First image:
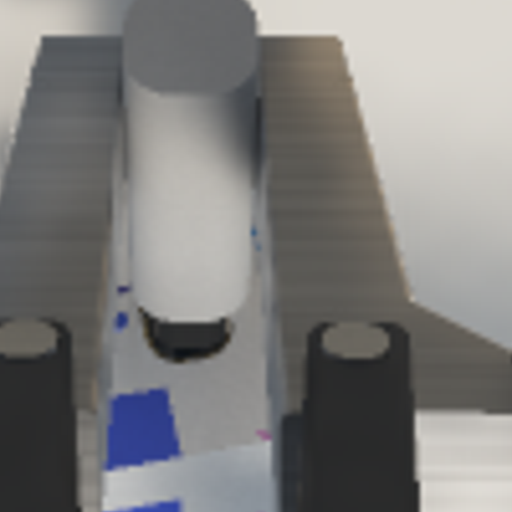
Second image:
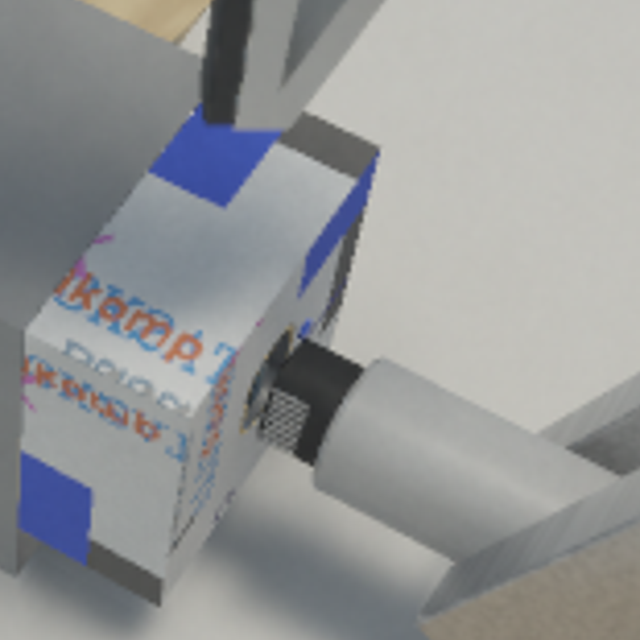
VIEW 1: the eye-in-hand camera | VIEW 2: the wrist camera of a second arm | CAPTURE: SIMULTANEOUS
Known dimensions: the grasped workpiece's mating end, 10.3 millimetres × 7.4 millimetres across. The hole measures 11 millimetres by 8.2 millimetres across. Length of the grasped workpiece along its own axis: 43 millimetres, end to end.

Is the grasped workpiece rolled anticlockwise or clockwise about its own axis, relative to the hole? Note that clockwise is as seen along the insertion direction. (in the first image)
clockwise
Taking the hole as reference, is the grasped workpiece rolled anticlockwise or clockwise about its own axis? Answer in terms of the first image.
clockwise
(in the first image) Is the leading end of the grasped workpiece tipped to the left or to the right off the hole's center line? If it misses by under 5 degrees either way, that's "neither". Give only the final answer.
neither
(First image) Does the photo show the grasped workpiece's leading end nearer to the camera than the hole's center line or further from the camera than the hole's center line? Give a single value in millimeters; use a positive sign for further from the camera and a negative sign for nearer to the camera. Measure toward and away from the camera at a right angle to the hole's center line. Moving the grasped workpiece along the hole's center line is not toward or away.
-0.5
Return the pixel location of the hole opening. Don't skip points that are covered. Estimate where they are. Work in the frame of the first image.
[183, 310]
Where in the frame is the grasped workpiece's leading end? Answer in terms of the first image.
[189, 306]
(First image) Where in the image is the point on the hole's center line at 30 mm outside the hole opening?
[183, 132]
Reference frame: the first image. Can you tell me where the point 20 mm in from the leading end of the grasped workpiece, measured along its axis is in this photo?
[190, 191]
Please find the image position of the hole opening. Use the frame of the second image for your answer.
[267, 379]
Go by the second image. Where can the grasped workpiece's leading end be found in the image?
[280, 387]
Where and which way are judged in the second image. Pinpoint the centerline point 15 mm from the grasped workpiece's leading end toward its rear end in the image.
[426, 463]
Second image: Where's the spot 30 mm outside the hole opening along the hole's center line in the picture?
[563, 533]
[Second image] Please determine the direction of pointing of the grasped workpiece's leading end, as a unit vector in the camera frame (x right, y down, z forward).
[-0.83, -0.47, 0.30]
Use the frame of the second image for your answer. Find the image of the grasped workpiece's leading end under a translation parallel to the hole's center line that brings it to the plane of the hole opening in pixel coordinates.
[265, 379]
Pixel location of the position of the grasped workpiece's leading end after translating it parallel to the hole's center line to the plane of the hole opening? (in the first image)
[189, 315]
